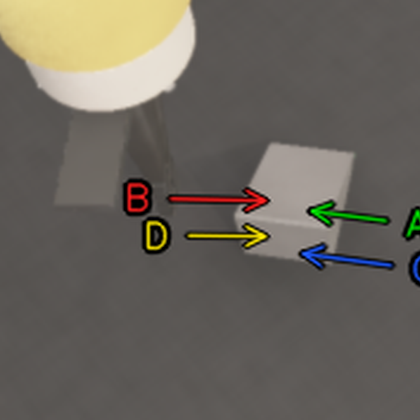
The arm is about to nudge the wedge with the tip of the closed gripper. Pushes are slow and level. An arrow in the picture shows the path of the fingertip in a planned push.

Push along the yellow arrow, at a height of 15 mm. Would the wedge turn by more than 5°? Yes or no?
Yes
